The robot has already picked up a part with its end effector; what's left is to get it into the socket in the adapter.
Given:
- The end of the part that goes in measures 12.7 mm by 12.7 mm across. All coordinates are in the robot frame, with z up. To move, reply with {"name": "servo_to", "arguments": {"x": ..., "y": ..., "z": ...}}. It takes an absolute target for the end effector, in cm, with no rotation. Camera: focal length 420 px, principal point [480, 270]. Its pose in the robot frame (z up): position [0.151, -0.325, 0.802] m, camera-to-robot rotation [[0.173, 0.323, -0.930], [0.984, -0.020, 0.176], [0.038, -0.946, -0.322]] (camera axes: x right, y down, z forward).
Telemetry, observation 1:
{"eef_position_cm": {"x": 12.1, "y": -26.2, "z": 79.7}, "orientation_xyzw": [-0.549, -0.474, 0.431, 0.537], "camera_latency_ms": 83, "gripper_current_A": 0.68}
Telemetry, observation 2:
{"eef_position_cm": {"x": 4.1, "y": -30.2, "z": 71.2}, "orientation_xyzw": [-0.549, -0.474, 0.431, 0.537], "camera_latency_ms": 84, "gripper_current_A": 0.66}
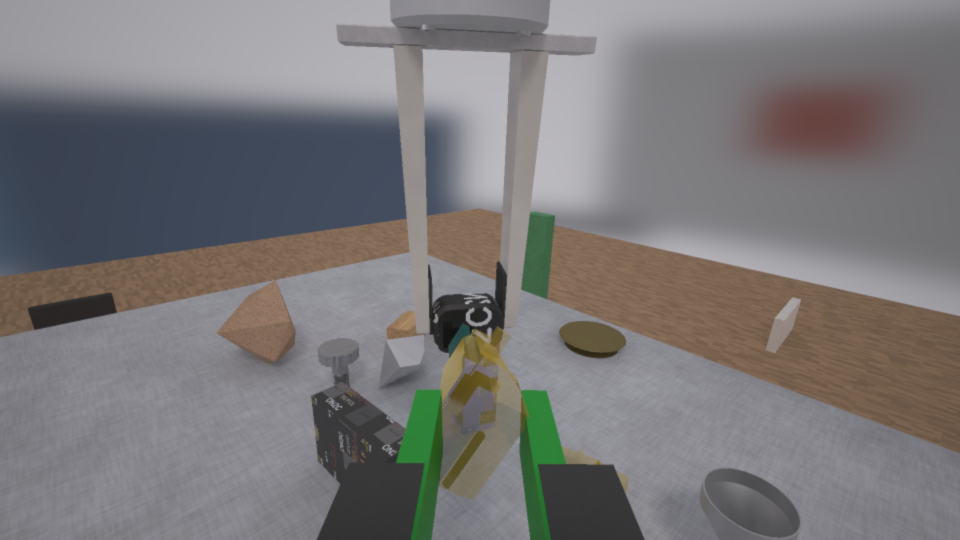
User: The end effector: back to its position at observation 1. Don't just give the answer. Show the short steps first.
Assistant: Now at {"x": 4.1, "y": -30.2, "z": 71.2}
Move by {"x": 8.0, "y": 4.0, "z": 8.5}
x: 4.1 + 8.0 = 12.1
y: -30.2 + 4.0 = -26.2
z: 71.2 + 8.5 = 79.7
Final answer: {"name": "servo_to", "arguments": {"x": 12.1, "y": -26.2, "z": 79.7}}
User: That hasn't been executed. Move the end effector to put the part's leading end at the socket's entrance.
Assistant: {"name": "servo_to", "arguments": {"x": 3.1, "y": -30.5, "z": 71.0}}
